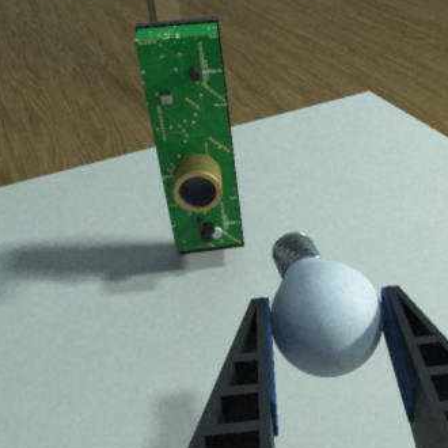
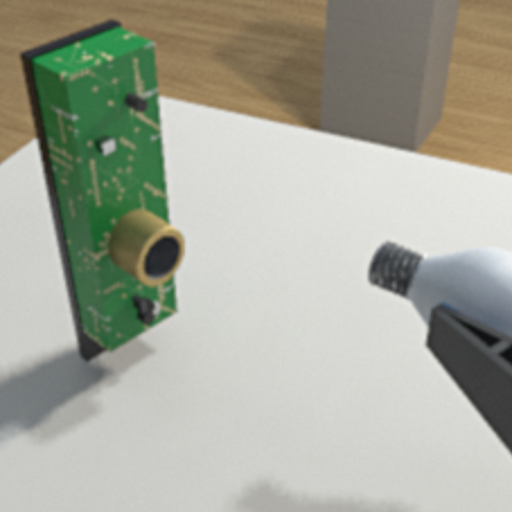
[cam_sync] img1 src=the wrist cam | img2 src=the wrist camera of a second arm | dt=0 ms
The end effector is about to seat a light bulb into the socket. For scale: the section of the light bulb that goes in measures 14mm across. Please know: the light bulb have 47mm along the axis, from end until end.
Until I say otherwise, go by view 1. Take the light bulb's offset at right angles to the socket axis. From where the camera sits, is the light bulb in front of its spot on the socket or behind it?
in front
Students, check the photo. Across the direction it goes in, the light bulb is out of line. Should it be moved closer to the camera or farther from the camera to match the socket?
Farther
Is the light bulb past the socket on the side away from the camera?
No
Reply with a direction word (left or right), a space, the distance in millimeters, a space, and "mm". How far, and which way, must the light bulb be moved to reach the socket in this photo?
left 31.1 mm
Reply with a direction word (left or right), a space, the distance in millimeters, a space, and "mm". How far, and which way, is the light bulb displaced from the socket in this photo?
right 31.1 mm
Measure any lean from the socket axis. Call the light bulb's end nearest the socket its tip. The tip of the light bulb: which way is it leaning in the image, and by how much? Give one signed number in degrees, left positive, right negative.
9°
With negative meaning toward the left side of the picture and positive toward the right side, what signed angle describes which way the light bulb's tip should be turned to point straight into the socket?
+9°
